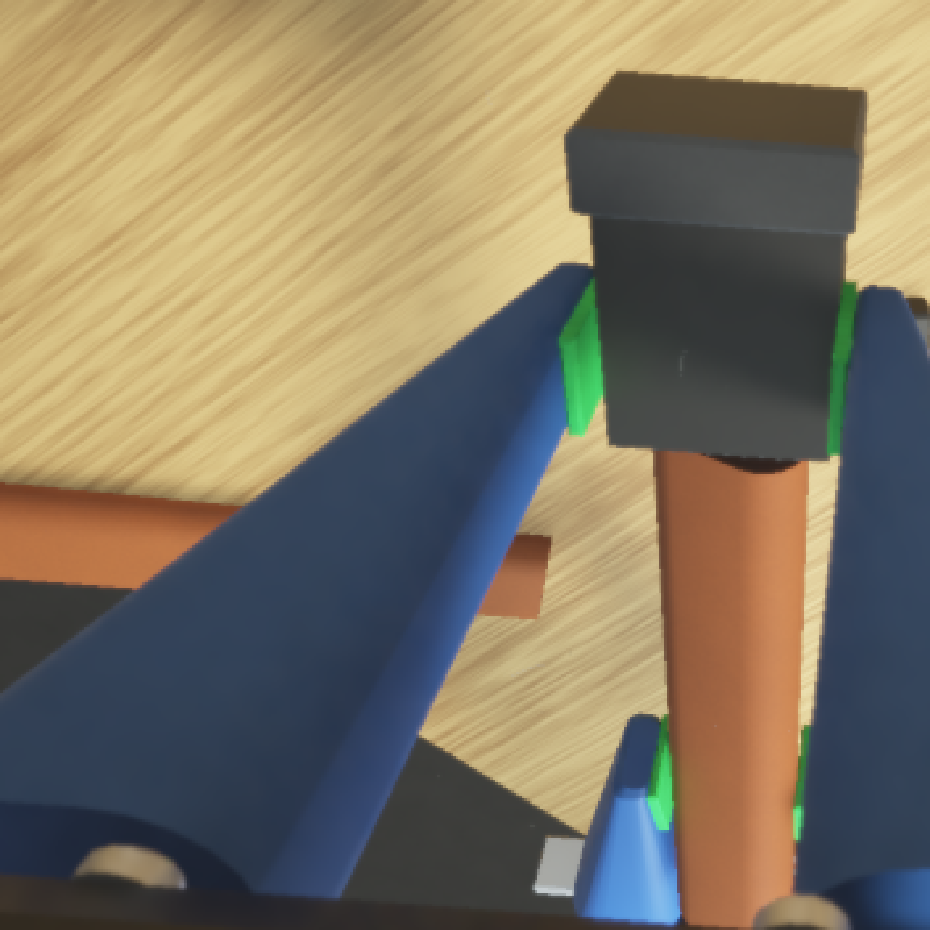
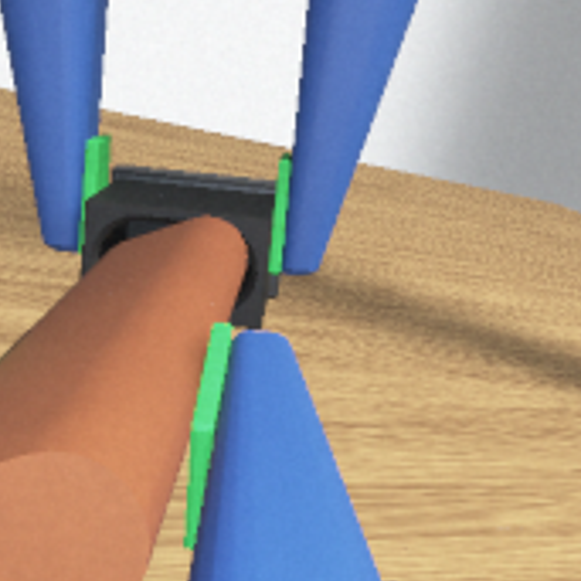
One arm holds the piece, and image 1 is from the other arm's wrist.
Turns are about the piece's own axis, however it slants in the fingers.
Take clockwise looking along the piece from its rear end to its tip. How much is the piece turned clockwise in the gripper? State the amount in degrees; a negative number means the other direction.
-25

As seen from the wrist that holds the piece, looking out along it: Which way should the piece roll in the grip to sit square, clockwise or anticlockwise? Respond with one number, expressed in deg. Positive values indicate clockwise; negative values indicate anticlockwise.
+25

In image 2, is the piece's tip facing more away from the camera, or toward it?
Away

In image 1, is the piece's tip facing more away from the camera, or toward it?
Toward
